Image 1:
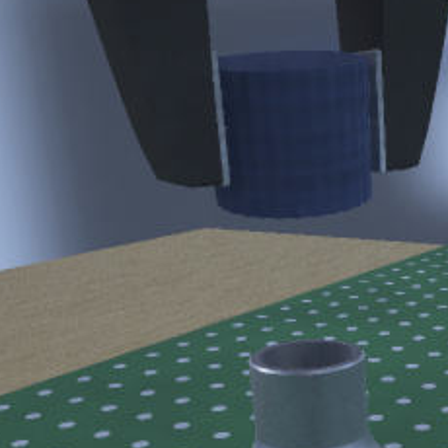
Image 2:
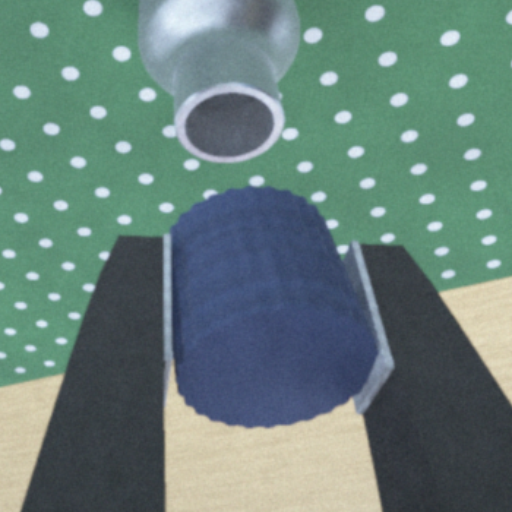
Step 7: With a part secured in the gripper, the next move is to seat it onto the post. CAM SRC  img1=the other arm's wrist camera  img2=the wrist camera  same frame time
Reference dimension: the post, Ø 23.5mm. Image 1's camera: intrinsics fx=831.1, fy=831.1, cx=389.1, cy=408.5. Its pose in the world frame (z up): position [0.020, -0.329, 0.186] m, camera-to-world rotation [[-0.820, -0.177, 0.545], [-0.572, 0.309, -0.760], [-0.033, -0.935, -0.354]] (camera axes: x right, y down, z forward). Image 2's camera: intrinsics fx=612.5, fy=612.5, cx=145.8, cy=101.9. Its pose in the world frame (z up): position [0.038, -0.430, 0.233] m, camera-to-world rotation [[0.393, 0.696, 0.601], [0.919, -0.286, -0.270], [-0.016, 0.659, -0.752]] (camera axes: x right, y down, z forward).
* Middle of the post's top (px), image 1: (306, 354)
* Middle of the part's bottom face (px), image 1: (294, 196)
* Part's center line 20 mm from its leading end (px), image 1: (286, 84)
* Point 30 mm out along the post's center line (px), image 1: (296, 203)
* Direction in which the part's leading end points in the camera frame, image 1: [0.02, 0.87, 0.49]
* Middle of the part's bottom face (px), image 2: (245, 248)
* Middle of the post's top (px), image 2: (229, 126)
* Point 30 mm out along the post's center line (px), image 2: (243, 242)
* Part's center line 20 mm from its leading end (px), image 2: (270, 349)
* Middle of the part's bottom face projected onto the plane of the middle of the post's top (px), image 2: (230, 126)
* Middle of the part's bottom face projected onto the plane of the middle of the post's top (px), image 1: (306, 354)
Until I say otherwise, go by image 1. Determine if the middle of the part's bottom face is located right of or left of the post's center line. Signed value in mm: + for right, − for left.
-0.2
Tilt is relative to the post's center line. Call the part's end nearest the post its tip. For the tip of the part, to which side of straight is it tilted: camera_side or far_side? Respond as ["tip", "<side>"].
["tip", "far_side"]
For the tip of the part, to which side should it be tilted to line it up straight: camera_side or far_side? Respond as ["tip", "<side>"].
["tip", "camera_side"]
